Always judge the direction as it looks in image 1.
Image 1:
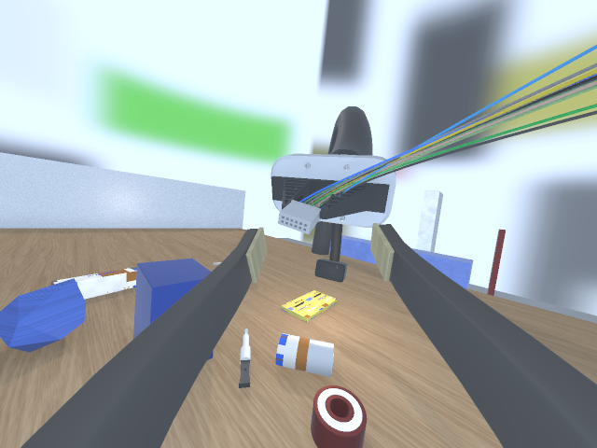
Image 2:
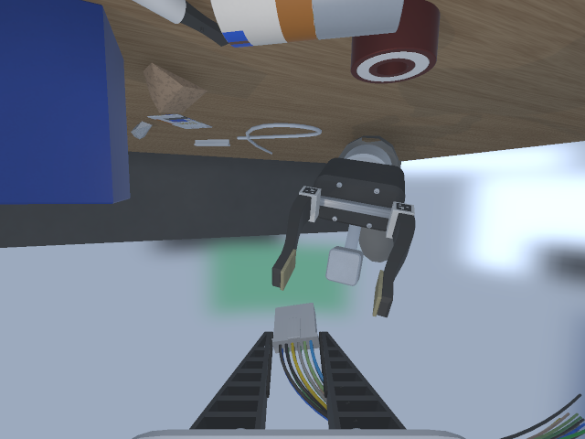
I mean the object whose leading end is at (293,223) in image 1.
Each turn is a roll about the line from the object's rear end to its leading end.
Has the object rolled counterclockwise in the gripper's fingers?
No
